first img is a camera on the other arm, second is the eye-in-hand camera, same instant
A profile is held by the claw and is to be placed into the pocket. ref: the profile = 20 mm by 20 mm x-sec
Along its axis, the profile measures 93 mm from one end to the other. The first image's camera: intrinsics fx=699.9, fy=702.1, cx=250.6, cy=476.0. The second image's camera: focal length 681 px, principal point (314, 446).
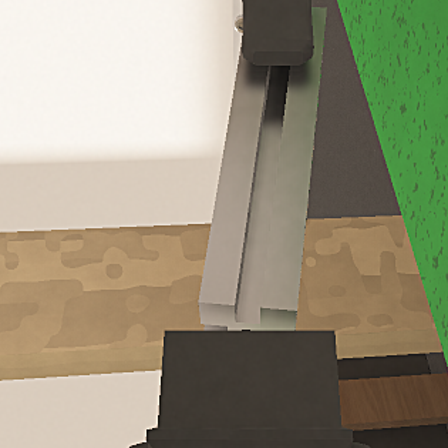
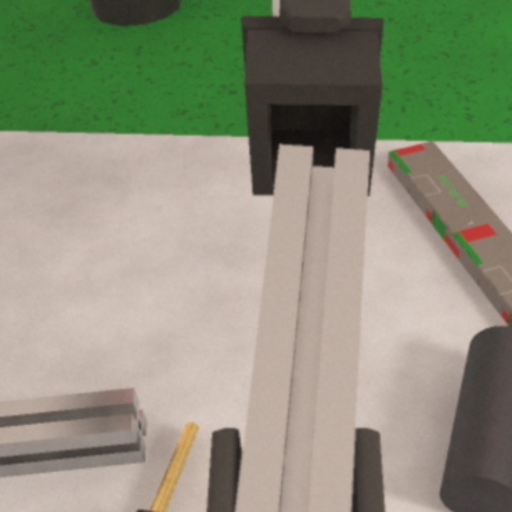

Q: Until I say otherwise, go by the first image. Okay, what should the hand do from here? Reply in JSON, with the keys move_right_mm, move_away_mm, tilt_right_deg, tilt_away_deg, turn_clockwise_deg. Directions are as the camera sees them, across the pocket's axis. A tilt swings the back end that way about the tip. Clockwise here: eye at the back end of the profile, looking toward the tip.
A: {"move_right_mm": 0.4, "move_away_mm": -2.4, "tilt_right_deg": -6, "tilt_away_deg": 5, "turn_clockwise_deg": 0}

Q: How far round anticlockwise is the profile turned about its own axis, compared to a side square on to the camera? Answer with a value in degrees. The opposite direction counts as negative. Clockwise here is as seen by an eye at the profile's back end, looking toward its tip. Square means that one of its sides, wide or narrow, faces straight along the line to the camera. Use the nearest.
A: -5
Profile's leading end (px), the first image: (247, 335)
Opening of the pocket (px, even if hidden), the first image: (249, 380)
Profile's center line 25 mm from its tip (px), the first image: (259, 243)
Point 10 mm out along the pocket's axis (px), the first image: (249, 341)
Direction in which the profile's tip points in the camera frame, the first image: [-0.11, 0.91, -0.39]
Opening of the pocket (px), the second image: (312, 144)
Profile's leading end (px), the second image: (323, 181)
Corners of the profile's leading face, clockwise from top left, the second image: (279, 144), (369, 150), (362, 214), (282, 208)
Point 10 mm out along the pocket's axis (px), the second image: (312, 172)
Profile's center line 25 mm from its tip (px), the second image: (315, 268)
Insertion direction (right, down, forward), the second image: [-0.01, -0.88, 0.48]
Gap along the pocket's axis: 14 mm
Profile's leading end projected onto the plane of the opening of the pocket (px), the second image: (322, 143)
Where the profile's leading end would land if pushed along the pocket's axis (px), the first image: (247, 387)
